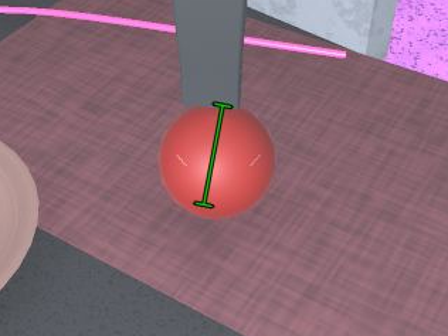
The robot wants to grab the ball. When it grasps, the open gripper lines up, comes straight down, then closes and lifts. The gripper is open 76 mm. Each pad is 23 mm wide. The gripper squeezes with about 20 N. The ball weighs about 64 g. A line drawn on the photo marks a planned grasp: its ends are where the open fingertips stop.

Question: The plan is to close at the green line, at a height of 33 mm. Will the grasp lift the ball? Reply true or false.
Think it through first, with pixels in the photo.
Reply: Open fingertips: (203, 204) and (222, 105)
Way in: clear.
The fingers overlap it by 26 mm from their tips.
Width at the pads: 57 mm
Once gripped, the pads press on it about 10° from head-on.
Weight: about 64 g
Center of mass: (217, 160), 2 mm horizontally from the middle of where it's gripped
The pads can hold that.
Answer: true
